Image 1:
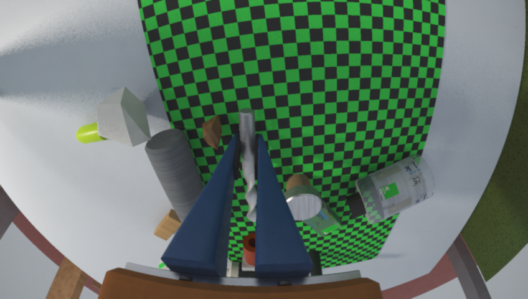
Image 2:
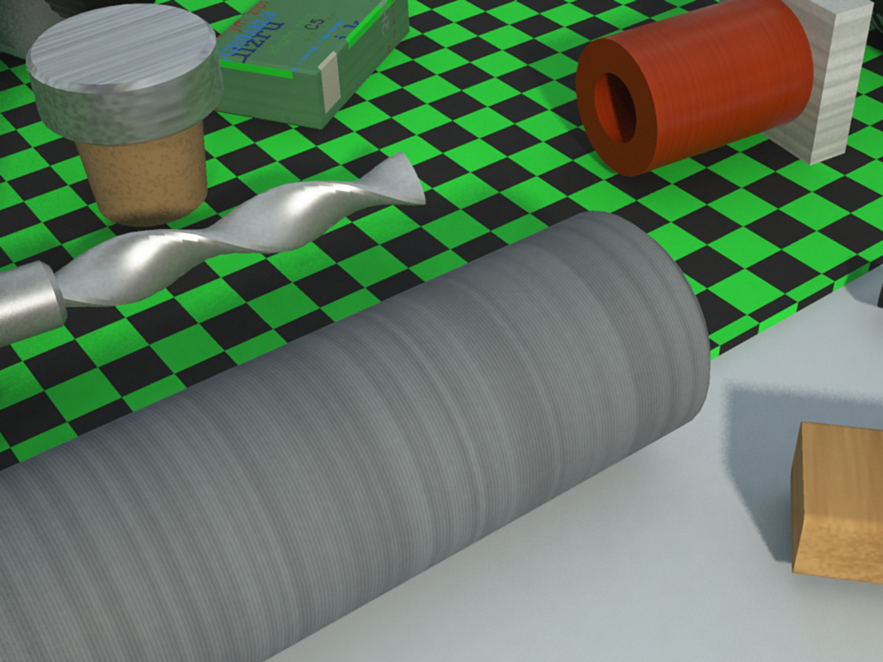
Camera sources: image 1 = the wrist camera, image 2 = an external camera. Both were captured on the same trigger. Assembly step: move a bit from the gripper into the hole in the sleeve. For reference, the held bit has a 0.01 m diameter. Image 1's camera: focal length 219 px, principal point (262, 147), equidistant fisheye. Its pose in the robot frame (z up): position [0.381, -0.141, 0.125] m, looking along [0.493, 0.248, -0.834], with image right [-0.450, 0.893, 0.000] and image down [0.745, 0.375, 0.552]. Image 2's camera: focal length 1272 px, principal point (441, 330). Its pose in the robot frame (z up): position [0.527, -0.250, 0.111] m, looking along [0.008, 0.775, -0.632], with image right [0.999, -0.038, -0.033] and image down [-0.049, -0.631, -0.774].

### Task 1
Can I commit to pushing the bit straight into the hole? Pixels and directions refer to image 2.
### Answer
Yes. It's lined up and straight, so slide it straight in.
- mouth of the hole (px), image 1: (254, 242)
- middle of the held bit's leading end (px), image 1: (252, 219)
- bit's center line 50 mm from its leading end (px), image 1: (249, 177)
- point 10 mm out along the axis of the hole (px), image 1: (253, 237)
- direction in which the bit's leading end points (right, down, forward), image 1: [0.01, 0.83, 0.56]
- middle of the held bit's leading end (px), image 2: (412, 177)
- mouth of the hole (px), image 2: (614, 108)
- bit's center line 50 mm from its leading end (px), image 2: (106, 276)
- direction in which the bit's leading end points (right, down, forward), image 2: [0.87, -0.33, 0.36]
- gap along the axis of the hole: 39.2 mm
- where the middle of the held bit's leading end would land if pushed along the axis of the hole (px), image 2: (616, 112)
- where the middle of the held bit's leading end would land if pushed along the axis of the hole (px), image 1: (253, 241)

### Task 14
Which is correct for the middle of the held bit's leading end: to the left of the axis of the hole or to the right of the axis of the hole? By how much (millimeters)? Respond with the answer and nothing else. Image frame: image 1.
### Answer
left, 0.5 mm
